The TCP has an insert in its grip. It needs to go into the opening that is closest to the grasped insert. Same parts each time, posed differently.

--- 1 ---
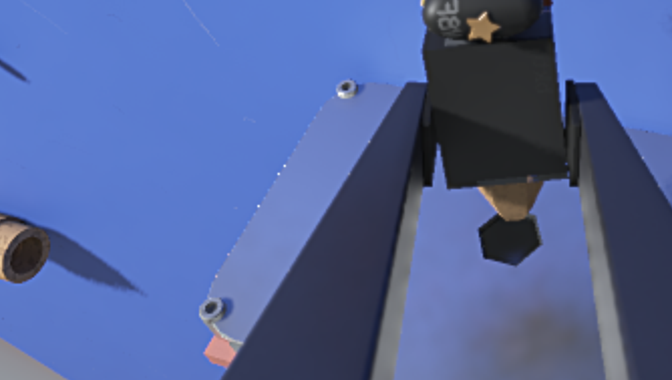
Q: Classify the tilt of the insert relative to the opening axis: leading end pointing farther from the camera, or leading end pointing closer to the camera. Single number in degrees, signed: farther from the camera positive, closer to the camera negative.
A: -17

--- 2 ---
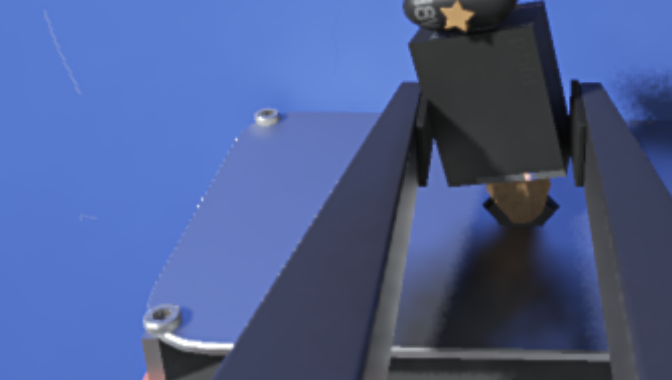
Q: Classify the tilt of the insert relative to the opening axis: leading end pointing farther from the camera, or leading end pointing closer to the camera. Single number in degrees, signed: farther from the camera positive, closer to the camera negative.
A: -3

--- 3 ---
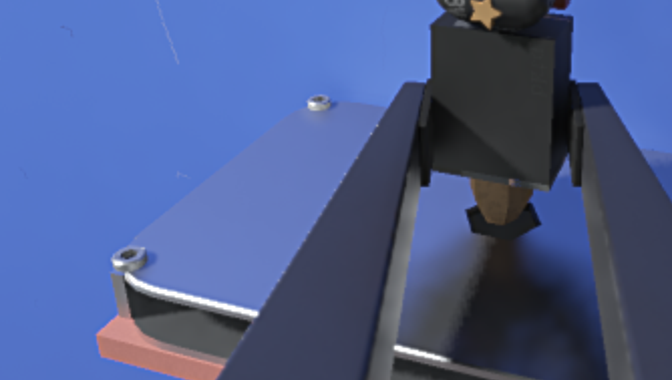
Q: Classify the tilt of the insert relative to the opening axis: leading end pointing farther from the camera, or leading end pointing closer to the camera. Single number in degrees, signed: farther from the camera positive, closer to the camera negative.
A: 0

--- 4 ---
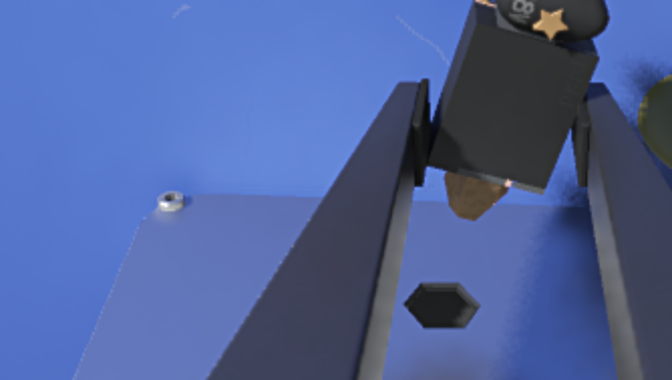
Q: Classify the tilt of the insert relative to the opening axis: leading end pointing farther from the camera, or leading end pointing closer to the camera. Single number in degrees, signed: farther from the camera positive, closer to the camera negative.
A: -1

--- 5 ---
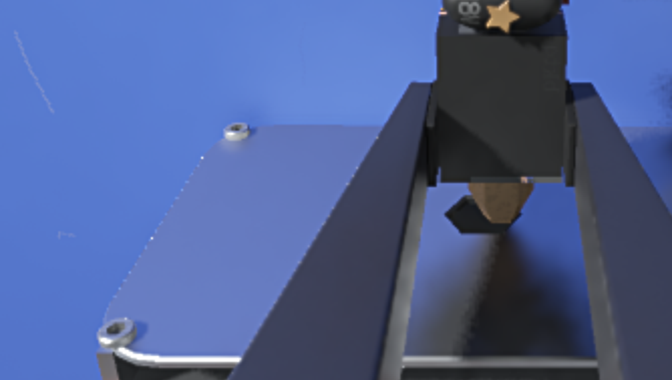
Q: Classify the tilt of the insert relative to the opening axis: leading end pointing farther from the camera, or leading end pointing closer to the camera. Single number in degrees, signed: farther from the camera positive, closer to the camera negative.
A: 0

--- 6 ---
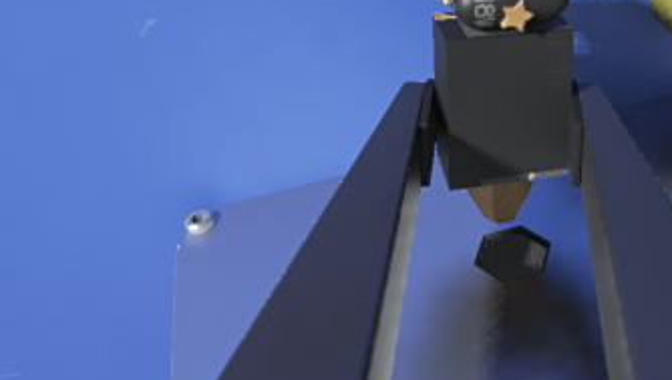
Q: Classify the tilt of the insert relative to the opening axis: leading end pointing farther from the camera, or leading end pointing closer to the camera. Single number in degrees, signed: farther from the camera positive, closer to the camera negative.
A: -7

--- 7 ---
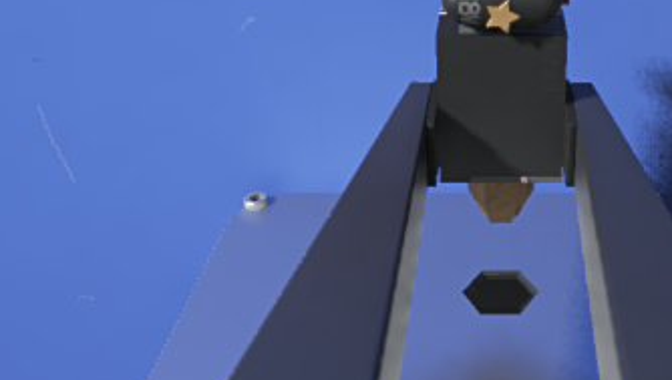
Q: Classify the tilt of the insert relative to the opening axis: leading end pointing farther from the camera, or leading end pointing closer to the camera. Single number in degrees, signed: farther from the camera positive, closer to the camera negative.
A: 0

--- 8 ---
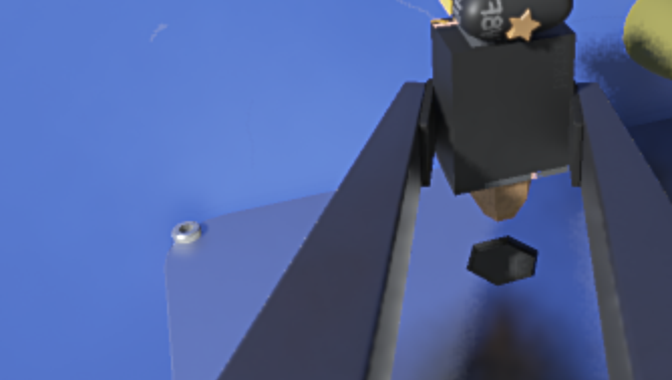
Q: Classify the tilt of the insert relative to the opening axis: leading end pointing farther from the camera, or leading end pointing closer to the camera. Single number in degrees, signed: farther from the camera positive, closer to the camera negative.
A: 2
